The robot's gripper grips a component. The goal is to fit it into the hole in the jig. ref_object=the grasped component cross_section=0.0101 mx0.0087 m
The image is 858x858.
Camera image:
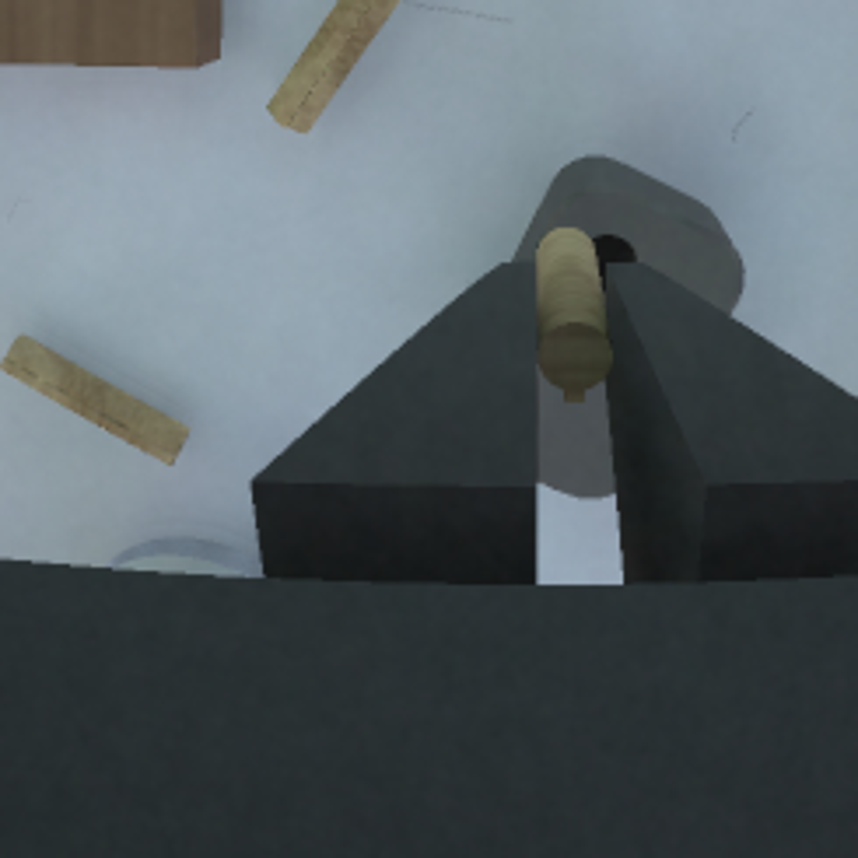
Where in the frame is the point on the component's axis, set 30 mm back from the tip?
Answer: (572, 326)
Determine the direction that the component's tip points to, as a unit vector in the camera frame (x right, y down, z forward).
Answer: [0.00, -0.33, 0.94]
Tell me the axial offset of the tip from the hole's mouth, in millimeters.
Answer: 7.1 mm
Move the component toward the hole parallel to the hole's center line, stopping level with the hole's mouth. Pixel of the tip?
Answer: (565, 241)
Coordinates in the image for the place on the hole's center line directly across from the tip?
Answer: (610, 278)
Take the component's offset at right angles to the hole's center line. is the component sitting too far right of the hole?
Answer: no
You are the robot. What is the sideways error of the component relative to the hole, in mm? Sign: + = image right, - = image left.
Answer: -6.0 mm
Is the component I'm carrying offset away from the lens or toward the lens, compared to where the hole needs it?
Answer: It's offset toward the lens.
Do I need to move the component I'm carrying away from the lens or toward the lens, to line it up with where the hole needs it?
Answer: I need to move it away from the lens.
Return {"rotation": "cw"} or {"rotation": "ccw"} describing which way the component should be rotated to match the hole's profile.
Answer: {"rotation": "cw"}
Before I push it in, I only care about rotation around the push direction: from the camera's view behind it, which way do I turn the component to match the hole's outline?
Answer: Clockwise
